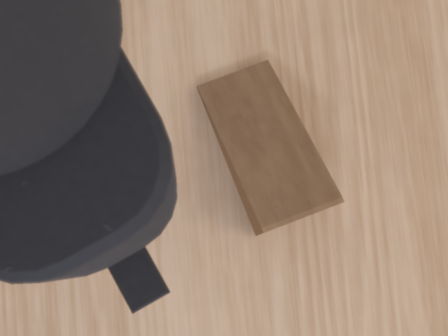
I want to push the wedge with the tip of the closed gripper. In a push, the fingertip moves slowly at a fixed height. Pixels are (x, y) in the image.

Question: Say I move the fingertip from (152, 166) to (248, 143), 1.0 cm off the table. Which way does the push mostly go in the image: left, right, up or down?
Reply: right

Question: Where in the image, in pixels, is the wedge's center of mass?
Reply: (272, 163)

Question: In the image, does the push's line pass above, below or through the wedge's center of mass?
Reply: Above it

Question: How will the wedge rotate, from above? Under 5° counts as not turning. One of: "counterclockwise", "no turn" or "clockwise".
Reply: clockwise
